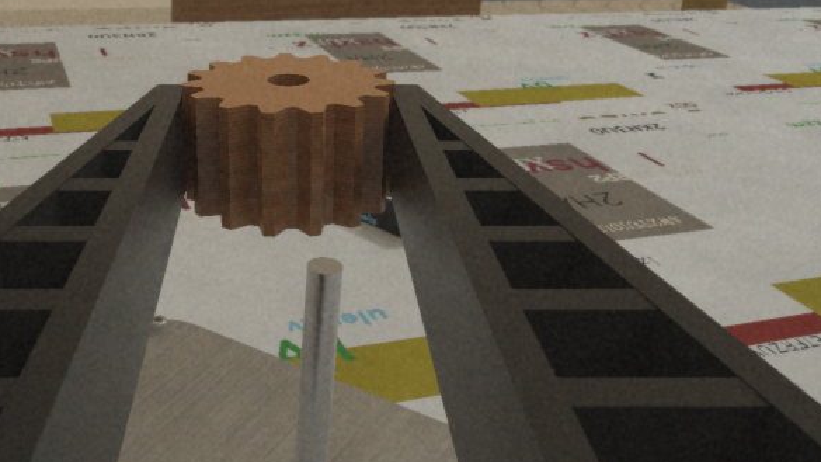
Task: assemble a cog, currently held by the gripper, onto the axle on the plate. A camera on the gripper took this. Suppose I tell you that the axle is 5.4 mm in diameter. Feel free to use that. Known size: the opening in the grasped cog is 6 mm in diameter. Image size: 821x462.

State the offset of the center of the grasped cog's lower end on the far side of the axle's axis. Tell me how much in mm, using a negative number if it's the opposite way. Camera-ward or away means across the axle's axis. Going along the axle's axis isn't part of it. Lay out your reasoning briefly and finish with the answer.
Lower end at (288, 192), axle at (325, 265)
Gap along the axis ≈ 11.7 mm
Pushed straight on, it lands at (284, 263)
Its miss has a component of 1.1 px towards the camera
Scale that way ≈ 3.21 px/mm
Offset = 1.1 / 3.21 = 0.3 mm
So: -0.3
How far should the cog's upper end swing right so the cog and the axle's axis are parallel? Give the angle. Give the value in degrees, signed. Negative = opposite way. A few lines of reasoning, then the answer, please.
Lower end at (288, 192)
10 mm back along its center line: (288, 126)
If it were straight, that would be at (292, 126)
The difference has a component of 3.7 px left
At about 7.09 px/mm, that's 3.7 / 7.09 = 0.5 mm
Its upper end leans asin(0.5 / 10) = 3° that way, so its lower end points right
So: 3
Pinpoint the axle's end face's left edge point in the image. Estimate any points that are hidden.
(307, 264)
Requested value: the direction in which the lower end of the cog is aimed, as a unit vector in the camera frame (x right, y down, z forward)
[0.00, 0.95, 0.32]
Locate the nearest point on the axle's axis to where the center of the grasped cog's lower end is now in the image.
(330, 193)
